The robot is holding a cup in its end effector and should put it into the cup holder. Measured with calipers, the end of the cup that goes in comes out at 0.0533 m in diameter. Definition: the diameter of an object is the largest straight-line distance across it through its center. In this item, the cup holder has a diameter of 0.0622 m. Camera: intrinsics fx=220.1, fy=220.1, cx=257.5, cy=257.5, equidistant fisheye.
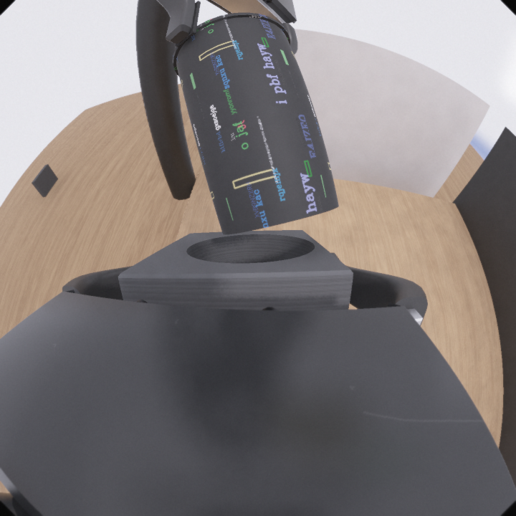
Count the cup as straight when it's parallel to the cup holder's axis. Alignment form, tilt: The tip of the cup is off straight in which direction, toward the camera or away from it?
The tip is off straight by 2° toward the camera.
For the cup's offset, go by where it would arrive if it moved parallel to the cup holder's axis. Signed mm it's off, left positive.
-14.2 mm
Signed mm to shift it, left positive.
14.2 mm
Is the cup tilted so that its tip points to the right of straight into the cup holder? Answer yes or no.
yes
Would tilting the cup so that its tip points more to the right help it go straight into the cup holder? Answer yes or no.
no
